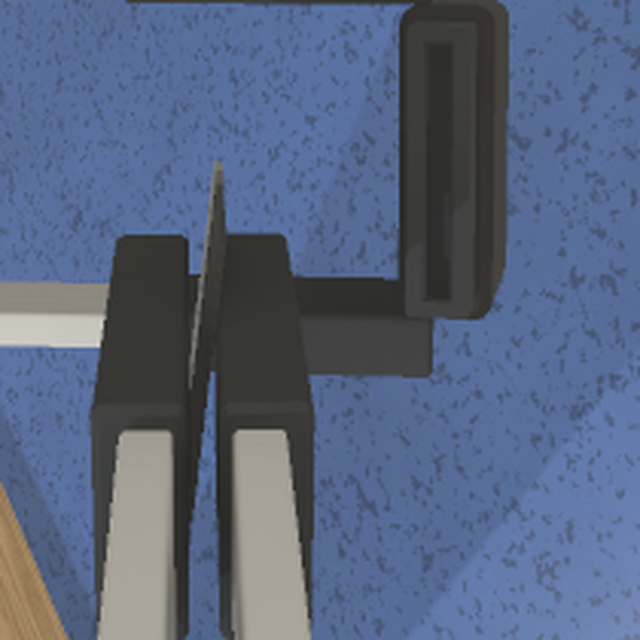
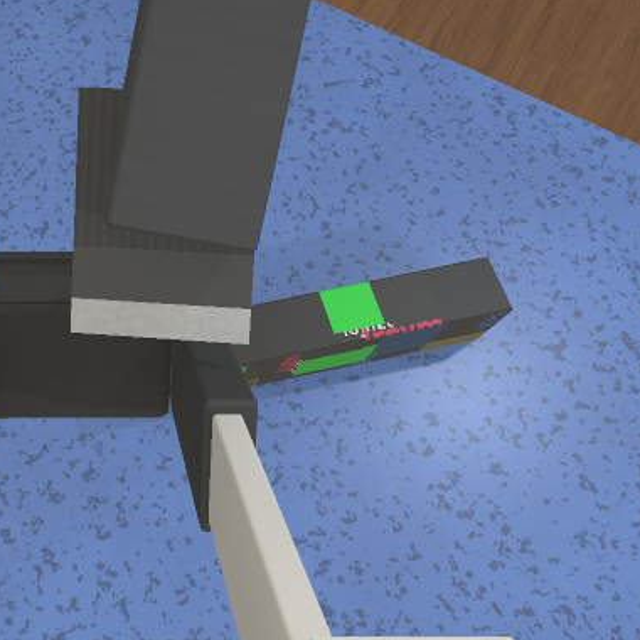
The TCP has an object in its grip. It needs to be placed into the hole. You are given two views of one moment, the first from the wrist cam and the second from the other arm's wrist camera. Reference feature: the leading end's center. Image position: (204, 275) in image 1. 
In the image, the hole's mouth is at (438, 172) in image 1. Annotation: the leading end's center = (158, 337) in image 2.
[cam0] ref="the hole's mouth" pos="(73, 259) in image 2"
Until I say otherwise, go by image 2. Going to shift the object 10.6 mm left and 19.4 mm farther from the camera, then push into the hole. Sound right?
No. Tilt the object's back end 16° closer to the camera, pivoting on its leading end. Roll it 7° counterclockwise, as seen from its back end. Then make that move, and guide it straight in.

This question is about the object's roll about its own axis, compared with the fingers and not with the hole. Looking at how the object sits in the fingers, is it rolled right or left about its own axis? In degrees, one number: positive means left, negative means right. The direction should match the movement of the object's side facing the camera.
7

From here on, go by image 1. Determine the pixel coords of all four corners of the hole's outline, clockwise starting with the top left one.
(427, 45), (450, 45), (448, 299), (425, 298)

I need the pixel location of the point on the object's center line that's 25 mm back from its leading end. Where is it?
(206, 368)

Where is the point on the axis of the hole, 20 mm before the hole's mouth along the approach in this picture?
(404, 214)

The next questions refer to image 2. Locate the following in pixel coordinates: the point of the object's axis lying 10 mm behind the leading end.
(162, 250)

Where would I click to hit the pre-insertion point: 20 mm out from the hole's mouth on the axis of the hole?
(72, 118)

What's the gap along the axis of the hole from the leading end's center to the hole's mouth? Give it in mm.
0.4 mm

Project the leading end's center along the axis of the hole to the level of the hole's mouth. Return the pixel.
(158, 340)

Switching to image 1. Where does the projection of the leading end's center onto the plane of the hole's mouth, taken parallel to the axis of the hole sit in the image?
(205, 274)

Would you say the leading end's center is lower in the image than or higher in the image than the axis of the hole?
lower

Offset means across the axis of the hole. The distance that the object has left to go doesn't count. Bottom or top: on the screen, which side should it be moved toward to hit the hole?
top
